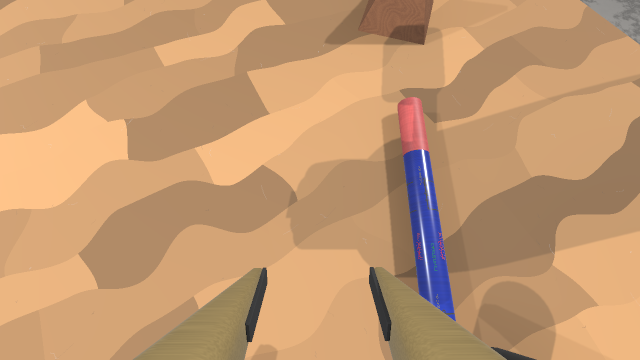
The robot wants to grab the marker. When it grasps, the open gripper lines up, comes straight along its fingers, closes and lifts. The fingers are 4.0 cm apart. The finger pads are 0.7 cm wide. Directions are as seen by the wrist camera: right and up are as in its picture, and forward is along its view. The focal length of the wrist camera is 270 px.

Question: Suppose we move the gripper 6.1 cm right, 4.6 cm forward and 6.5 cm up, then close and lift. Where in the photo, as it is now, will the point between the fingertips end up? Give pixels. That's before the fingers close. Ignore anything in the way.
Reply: [426, 129]

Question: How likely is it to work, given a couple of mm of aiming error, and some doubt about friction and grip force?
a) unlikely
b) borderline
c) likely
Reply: a

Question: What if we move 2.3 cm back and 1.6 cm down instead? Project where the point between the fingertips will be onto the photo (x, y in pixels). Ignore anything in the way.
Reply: [317, 351]

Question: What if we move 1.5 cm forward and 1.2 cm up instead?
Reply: [318, 236]

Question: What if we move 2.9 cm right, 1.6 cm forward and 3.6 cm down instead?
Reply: [382, 342]
